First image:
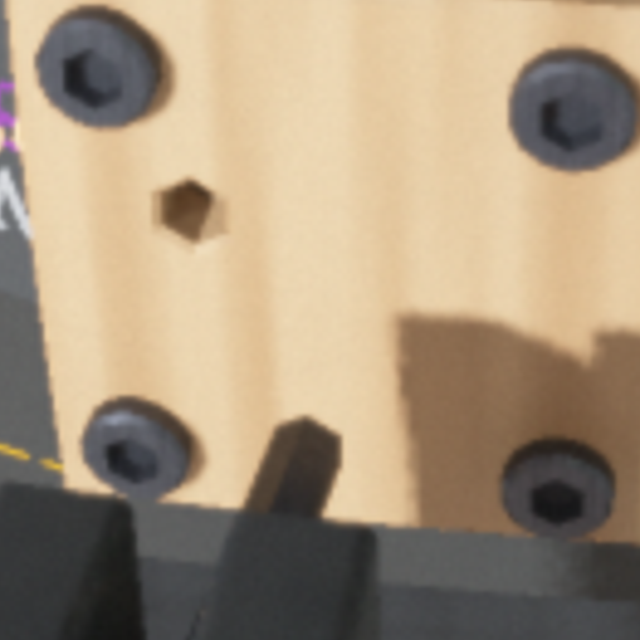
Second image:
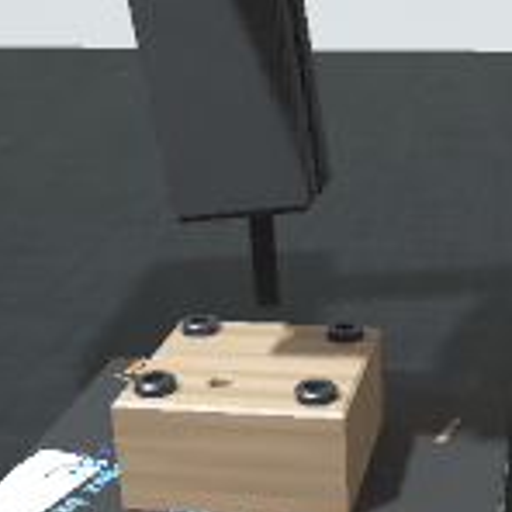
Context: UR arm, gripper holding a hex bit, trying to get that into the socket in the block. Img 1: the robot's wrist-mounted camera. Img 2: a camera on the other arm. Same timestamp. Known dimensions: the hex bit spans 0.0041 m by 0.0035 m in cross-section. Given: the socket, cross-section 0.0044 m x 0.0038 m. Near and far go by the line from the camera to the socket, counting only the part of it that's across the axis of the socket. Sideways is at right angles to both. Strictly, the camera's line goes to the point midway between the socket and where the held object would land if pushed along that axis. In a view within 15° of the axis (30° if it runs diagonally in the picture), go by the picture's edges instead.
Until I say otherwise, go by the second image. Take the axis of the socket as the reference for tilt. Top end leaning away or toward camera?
toward
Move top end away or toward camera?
away
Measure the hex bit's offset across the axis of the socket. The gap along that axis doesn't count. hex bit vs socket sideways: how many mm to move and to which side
8.6 mm, left
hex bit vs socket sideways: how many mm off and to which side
8.6 mm, right
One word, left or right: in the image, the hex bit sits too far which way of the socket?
right
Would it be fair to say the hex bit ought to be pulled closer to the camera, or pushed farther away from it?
pulled
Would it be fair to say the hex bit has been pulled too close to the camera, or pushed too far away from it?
pushed
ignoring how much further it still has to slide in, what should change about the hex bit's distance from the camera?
make it closer
